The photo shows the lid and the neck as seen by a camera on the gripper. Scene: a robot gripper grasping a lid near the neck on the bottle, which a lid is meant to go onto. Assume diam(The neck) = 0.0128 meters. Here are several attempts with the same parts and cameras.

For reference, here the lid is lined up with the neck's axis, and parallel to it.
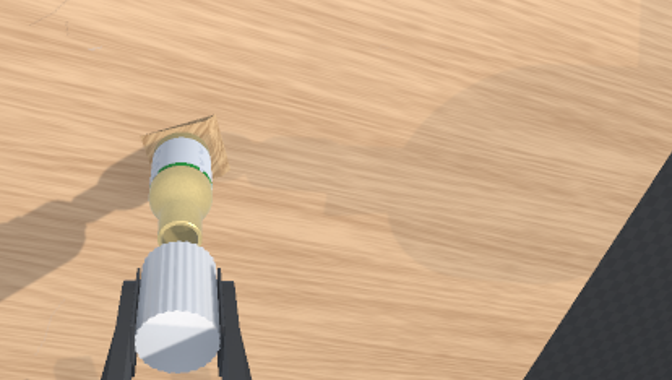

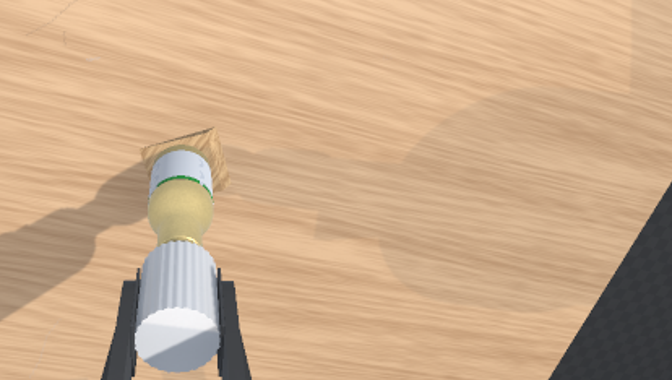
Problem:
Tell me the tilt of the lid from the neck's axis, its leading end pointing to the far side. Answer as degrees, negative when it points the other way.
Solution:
0.1
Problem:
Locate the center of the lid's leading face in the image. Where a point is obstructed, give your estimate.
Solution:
x=179, y=271

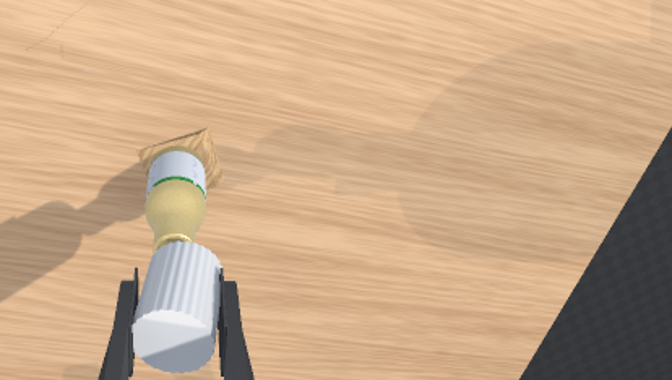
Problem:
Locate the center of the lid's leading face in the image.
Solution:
x=186, y=270

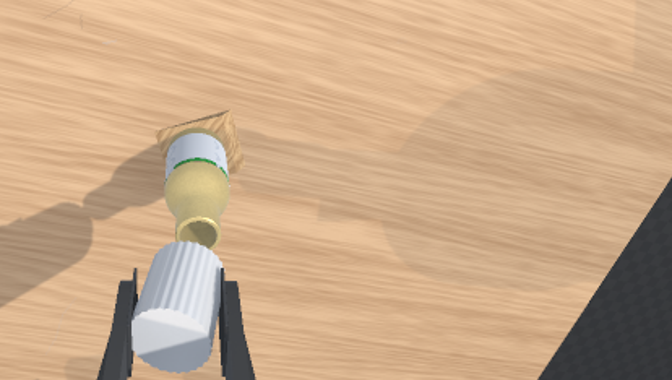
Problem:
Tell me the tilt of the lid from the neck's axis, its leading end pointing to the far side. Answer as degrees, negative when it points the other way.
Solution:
0.6
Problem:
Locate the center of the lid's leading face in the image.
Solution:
x=188, y=271

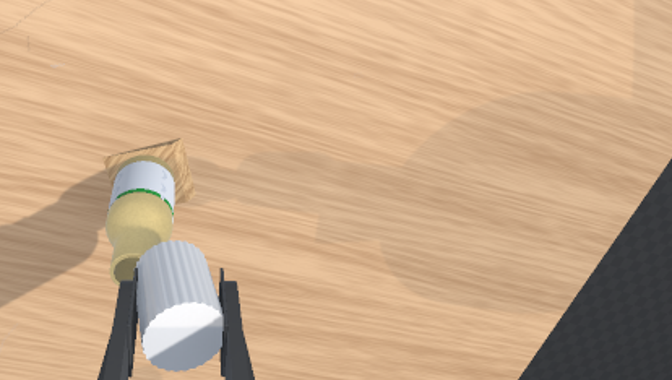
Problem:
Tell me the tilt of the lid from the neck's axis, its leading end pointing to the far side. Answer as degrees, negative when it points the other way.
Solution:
4.0
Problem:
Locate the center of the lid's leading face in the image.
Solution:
x=170, y=271

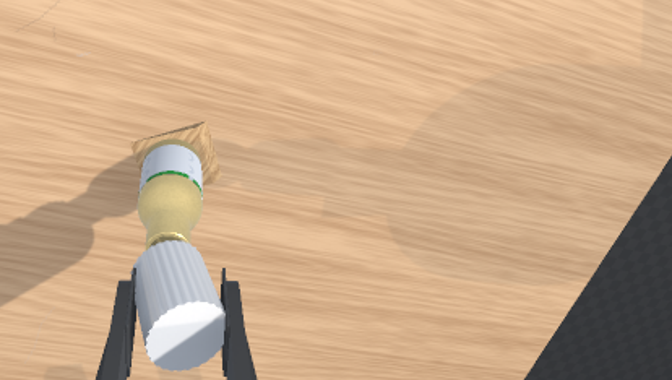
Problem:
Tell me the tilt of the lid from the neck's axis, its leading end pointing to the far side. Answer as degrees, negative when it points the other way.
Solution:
4.5
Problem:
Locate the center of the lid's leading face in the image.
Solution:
x=167, y=271

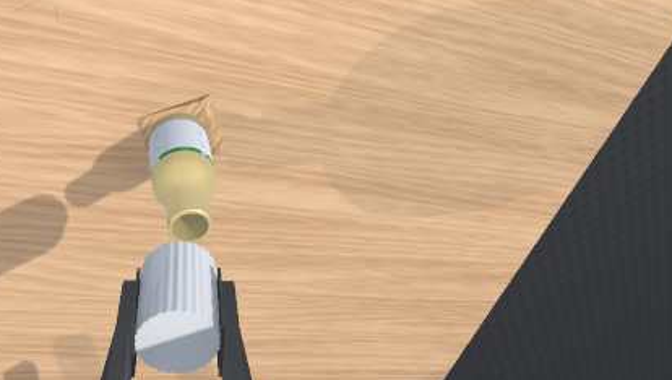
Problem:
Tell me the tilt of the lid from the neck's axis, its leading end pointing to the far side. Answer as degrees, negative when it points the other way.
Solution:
5.9
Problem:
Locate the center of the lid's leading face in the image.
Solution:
x=179, y=270
